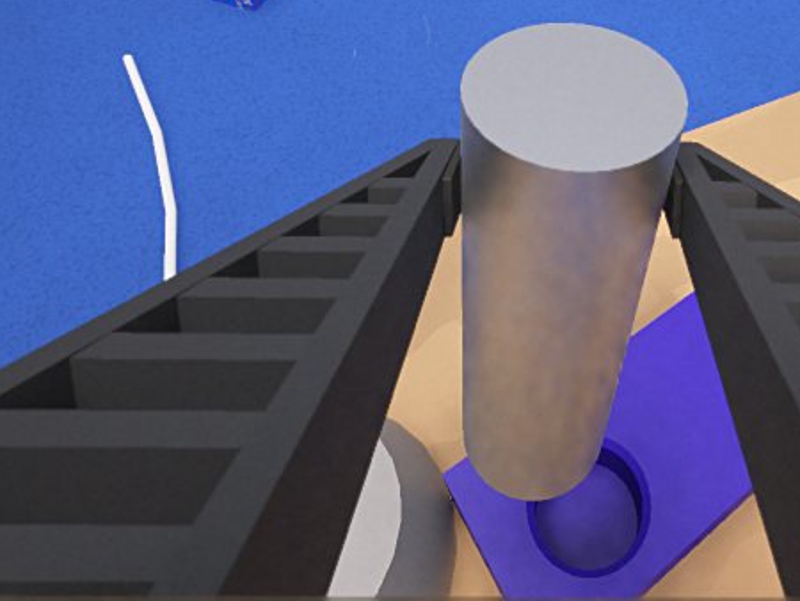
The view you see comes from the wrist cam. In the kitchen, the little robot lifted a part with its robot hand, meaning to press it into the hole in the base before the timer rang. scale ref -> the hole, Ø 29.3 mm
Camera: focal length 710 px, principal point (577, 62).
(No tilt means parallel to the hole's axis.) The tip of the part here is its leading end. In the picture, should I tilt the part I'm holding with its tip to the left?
No
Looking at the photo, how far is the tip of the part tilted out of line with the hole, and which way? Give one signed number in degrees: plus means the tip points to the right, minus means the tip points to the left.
-4.2°
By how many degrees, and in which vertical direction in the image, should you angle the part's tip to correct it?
8.1° up
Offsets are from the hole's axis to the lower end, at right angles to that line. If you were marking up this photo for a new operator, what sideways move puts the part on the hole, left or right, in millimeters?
Right, 13.3 mm
